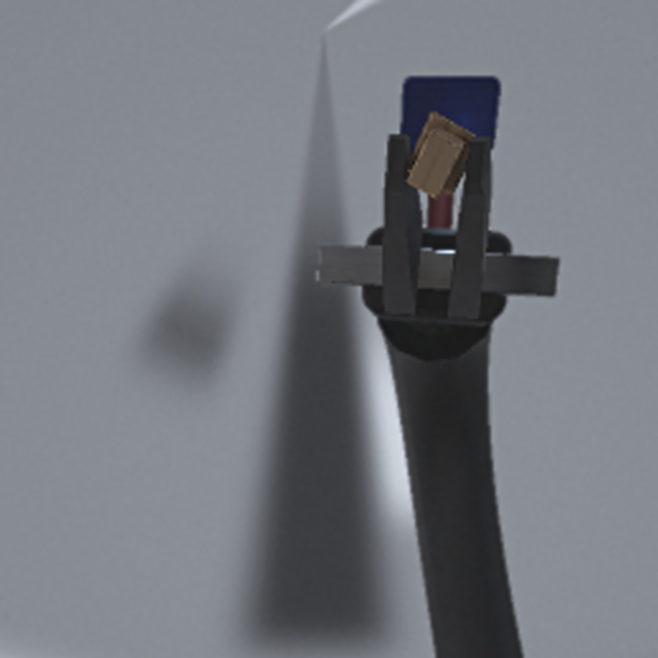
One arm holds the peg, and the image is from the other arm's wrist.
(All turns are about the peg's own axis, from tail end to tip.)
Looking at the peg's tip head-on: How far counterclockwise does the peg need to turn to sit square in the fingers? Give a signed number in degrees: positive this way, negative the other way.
24
